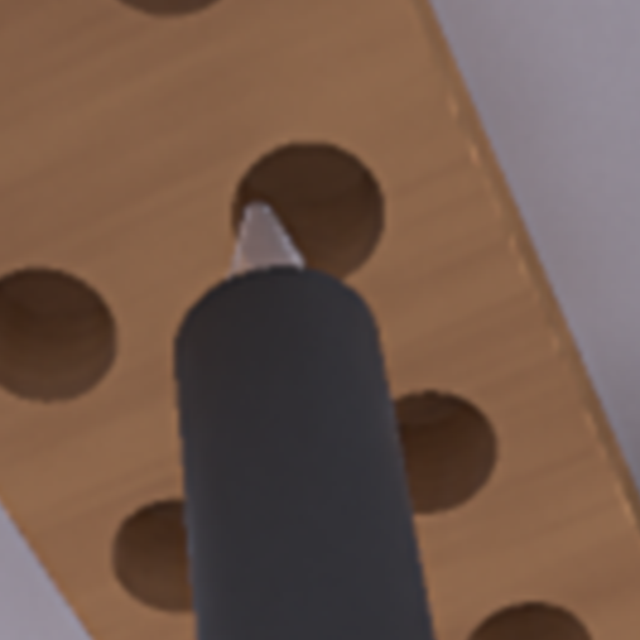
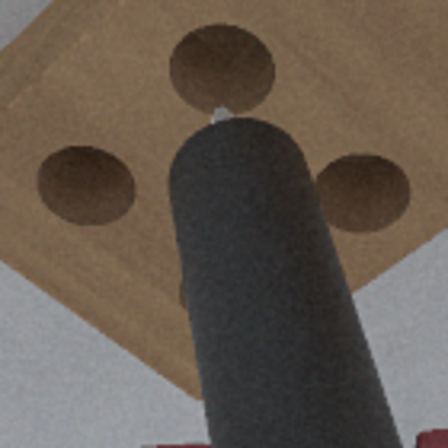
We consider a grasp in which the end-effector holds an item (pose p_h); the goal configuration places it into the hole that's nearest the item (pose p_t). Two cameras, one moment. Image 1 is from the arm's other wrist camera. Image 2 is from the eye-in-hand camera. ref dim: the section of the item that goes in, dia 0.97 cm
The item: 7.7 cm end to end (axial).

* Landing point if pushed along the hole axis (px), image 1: (258, 199)
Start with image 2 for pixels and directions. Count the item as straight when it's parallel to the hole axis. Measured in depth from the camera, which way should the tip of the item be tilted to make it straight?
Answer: Toward the camera
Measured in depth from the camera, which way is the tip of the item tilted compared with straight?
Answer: Away from the camera
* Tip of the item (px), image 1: (258, 213)
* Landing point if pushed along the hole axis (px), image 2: (222, 102)
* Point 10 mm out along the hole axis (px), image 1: (311, 271)
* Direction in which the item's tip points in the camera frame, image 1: [-0.10, -0.77, 0.63]
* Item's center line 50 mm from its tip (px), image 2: (280, 350)
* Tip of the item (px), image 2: (221, 114)
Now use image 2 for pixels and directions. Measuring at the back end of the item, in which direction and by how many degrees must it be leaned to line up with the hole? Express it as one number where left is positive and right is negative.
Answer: +8°
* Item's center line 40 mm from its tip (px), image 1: (306, 570)
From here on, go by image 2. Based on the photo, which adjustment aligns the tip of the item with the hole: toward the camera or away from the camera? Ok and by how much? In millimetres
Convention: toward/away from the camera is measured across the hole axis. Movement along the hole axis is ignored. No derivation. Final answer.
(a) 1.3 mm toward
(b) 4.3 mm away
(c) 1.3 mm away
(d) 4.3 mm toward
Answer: d
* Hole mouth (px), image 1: (308, 216)
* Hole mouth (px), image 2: (222, 71)
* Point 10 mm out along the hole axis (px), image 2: (217, 118)
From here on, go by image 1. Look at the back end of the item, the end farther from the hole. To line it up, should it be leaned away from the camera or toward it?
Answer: Toward it
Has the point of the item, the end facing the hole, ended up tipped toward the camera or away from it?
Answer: Toward the camera
